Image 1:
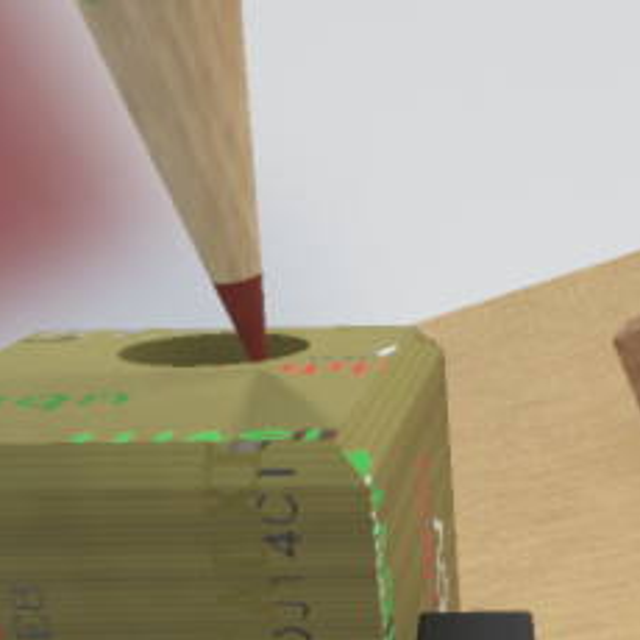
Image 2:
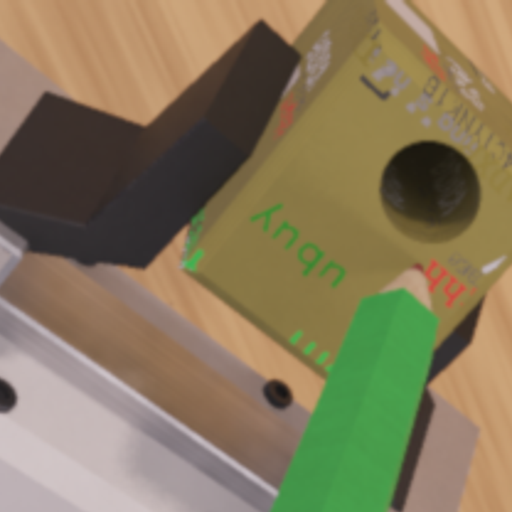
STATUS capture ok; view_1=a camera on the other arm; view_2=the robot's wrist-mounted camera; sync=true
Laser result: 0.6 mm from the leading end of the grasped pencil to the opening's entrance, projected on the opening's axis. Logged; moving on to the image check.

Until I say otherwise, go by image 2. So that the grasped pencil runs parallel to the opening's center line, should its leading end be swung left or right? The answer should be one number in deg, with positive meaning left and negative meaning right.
11
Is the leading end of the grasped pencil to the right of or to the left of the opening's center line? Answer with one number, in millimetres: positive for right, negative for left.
-3.0
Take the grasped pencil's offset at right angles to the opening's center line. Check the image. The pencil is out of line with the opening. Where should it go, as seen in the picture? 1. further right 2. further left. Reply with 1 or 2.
1
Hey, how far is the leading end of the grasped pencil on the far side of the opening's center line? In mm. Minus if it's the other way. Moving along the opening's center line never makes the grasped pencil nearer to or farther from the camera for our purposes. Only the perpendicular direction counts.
7.4
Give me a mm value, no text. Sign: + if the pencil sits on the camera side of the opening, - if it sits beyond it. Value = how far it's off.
-7.4
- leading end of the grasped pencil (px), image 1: [259, 359]
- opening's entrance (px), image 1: [214, 348]
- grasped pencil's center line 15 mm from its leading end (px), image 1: [176, 54]
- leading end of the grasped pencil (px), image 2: [418, 267]
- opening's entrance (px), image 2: [430, 193]
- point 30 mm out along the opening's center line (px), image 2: [454, 287]
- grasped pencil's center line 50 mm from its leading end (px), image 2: [343, 480]
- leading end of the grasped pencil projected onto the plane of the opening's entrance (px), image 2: [418, 265]
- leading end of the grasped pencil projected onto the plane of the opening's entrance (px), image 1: [260, 370]
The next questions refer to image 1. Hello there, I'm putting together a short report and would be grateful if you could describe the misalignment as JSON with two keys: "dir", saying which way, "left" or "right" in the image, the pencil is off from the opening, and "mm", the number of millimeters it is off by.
{"dir": "right", "mm": 2.3}
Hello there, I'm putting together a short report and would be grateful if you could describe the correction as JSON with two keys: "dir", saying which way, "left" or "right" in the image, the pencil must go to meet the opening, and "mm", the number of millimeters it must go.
{"dir": "left", "mm": 2.3}
